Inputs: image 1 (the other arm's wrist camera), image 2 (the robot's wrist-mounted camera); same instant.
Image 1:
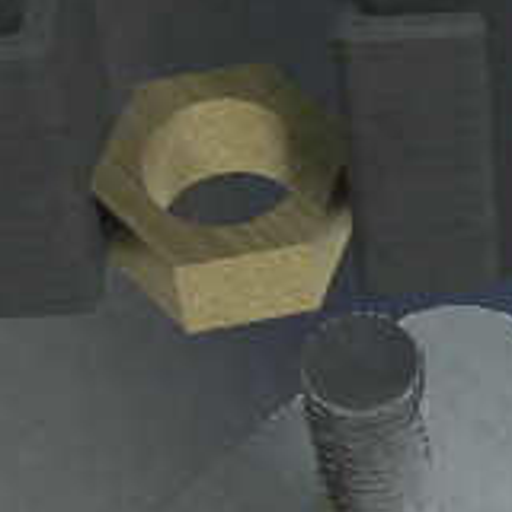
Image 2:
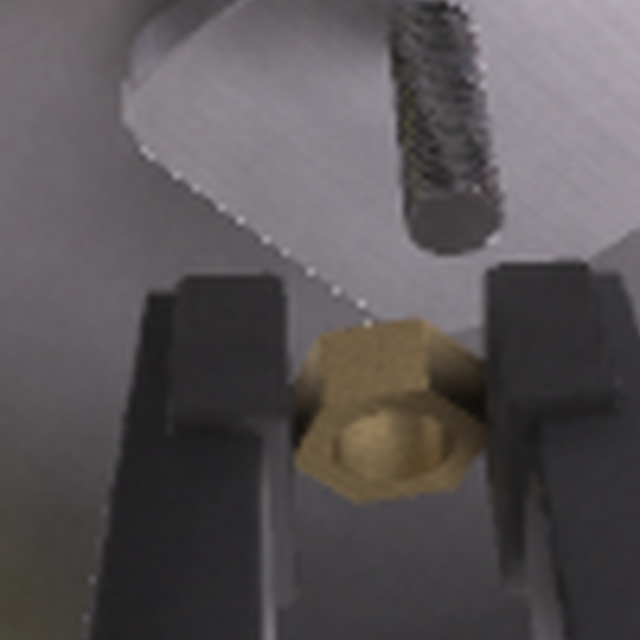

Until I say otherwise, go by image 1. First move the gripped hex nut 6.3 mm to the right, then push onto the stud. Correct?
Not yet. Tilt the gripped hex nut's back end 2° further from the camera, pivoting on its leading end. Then make that move, and slide it straight on.
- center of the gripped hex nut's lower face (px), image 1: [233, 233]
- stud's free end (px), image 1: [360, 360]
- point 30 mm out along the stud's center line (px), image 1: [323, 40]
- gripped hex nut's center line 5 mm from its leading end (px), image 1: [224, 181]
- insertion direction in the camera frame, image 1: [-0.02, 0.52, 0.86]
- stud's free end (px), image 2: [454, 225]
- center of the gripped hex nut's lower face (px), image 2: [385, 374]
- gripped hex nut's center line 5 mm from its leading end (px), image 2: [390, 428]
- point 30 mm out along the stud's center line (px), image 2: [490, 534]
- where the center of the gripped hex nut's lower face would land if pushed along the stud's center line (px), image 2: [374, 233]
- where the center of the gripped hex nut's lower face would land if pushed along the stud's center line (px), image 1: [259, 372]
